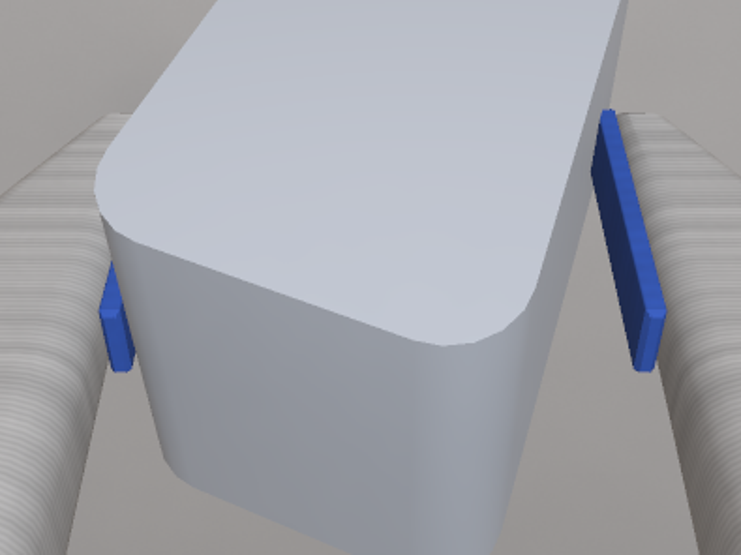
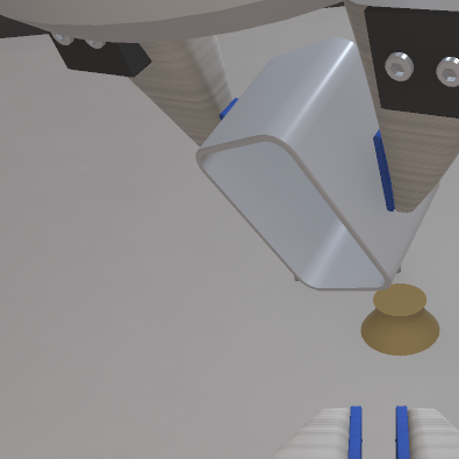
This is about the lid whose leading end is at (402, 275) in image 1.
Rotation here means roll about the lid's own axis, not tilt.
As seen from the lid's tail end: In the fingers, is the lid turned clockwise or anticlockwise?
Clockwise
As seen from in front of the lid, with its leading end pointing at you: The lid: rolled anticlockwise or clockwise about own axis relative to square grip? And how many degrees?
21 degrees anticlockwise
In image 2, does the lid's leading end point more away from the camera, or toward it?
Toward
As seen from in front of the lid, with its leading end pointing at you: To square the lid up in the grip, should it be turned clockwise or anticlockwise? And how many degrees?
21 degrees clockwise
